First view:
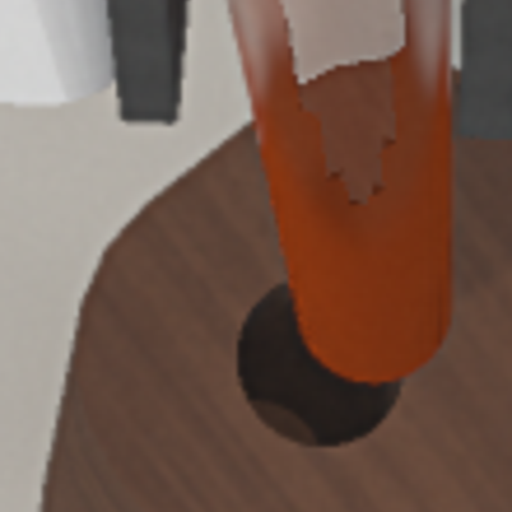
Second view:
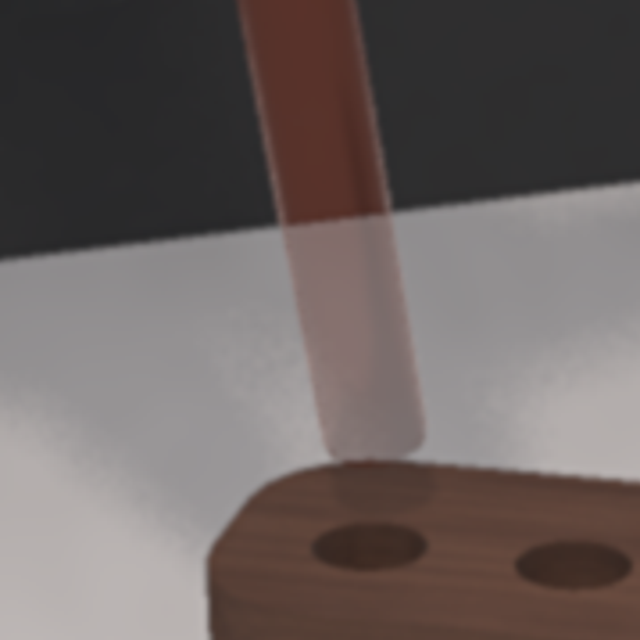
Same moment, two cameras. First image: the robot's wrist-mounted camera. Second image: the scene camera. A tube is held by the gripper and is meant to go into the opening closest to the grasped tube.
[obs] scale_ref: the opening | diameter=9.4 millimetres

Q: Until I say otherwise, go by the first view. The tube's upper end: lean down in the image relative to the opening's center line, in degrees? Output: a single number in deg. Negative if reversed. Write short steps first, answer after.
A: Tip at (374, 306)
30 mm back along its center line: (356, 148)
If it were straight, that would be at (465, 160)
The difference has a component of 10.8 px up in the image
At about 23.43 px/mm, that's 10.8 / 23.43 = 0.5 mm
Its upper end leans asin(0.5 / 30) = 1° that way, so its tip points down in the image
Answer: -1
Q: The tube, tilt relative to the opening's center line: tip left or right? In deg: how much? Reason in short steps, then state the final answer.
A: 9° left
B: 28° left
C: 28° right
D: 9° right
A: Tip at (374, 306)
30 mm back along its center line: (356, 148)
If it were straight, that would be at (465, 160)
The difference has a component of 107.9 px left
At about 22.58 px/mm, that's 107.9 / 22.58 = 4.8 mm
Its upper end leans asin(4.8 / 30) = 9° that way, so its tip points right
Answer: D
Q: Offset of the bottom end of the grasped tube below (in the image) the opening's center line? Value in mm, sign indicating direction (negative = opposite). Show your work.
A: Tip at (374, 306), opening at (320, 361)
Gap along the axis ≈ 7.9 mm
Pushed straight in, it lands at (355, 337)
Its miss has a component of 25.2 px up in the image
Scale that way ≈ 18.47 px/mm
Offset = 25.2 / 18.47 = 1.4 mm
Answer: -1.4
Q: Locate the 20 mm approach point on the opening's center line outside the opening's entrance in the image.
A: (368, 281)
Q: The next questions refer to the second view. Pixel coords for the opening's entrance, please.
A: (369, 546)
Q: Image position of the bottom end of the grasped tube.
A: (377, 443)
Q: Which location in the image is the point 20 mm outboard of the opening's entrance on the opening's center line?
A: (363, 310)
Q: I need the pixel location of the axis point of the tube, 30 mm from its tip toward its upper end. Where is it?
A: (312, 90)
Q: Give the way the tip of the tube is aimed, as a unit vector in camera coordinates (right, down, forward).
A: [0.10, 0.87, 0.48]
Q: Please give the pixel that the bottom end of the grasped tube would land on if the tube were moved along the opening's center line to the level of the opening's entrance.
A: (379, 534)
